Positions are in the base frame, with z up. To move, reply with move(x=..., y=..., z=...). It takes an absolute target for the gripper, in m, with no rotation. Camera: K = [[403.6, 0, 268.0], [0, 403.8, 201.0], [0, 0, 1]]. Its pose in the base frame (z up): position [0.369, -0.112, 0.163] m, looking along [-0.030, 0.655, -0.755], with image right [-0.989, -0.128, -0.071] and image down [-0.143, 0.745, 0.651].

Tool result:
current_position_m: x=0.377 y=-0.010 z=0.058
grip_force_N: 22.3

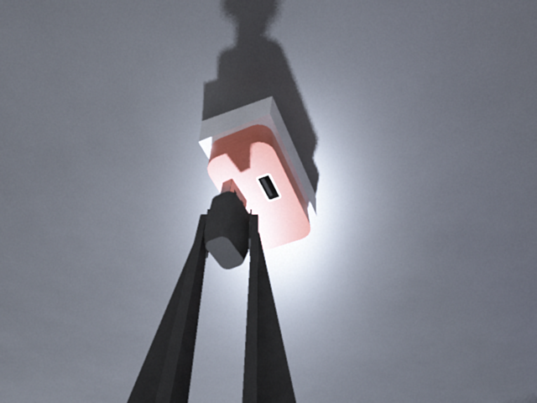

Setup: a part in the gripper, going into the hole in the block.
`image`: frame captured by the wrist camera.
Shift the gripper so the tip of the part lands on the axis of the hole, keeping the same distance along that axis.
move(x=0.363, y=-0.007, z=0.057)
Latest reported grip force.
22.3 N
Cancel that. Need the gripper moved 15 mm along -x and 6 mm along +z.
move(x=0.362, y=-0.010, z=0.064)
